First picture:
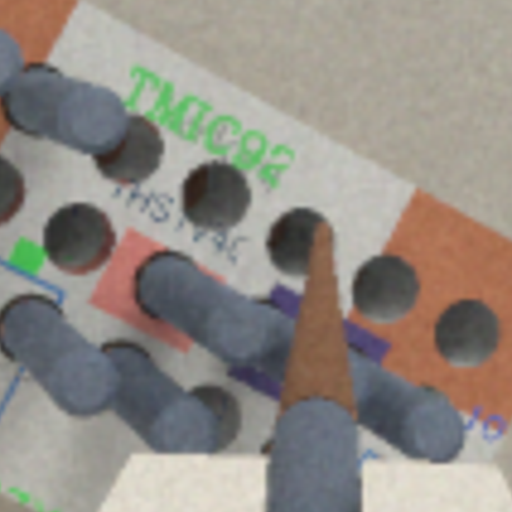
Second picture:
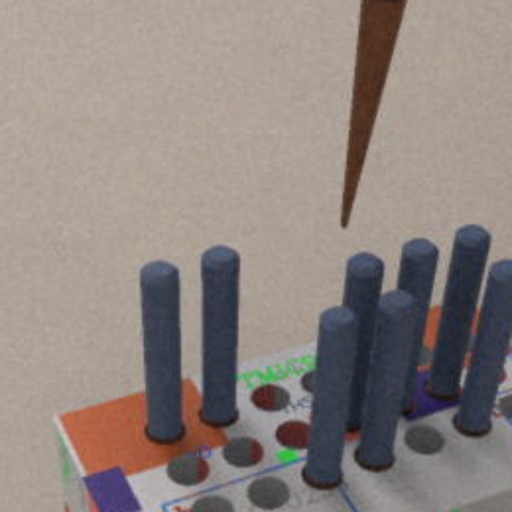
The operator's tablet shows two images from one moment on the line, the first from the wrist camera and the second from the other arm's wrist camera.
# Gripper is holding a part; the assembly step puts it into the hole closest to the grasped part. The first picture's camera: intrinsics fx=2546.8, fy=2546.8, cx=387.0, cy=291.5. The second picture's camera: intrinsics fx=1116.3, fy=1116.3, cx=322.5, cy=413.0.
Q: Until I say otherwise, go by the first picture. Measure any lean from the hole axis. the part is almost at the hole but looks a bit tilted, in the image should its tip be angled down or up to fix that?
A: its tip should be angled down.
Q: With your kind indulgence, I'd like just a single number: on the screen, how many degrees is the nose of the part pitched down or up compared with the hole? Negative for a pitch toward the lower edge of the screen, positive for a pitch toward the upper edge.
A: +11°
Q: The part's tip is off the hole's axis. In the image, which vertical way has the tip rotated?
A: Up
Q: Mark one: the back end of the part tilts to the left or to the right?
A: left
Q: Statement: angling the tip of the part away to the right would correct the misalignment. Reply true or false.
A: false
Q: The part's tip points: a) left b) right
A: b
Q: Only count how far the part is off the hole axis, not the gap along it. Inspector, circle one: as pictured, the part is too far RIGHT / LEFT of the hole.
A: Right
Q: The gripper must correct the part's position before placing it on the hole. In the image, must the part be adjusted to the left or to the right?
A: To the left
